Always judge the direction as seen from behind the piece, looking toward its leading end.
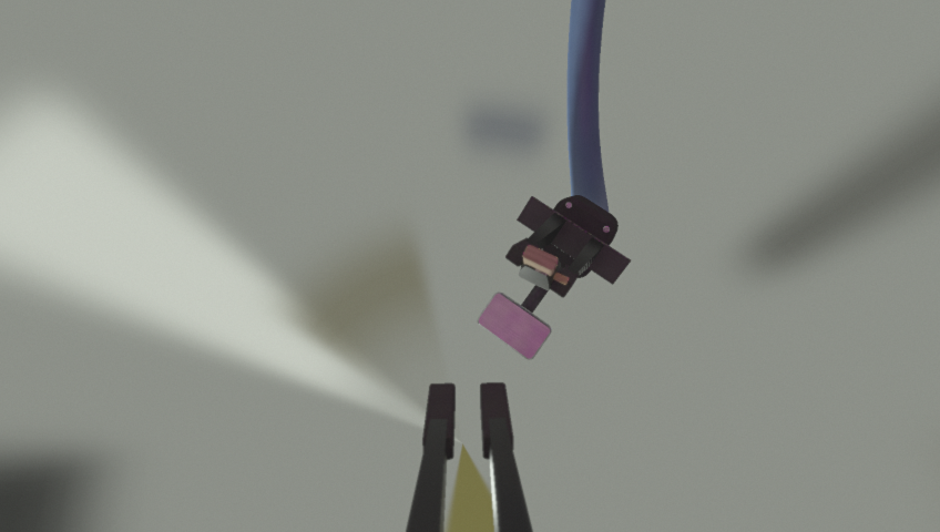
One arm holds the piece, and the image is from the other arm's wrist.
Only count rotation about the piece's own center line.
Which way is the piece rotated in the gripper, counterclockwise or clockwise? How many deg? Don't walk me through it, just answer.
clockwise, 9°
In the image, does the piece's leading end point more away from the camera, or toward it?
toward
